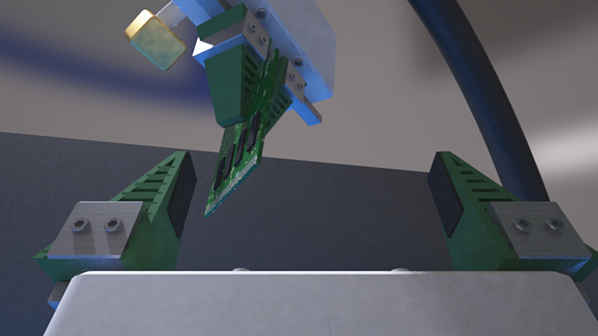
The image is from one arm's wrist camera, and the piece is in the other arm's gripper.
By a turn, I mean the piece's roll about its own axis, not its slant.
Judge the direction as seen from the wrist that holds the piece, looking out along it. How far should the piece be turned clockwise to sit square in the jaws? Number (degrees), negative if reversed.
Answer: -31
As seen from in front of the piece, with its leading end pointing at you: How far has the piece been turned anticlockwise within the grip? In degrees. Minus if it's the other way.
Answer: 31
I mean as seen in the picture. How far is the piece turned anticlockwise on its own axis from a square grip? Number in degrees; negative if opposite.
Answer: 31
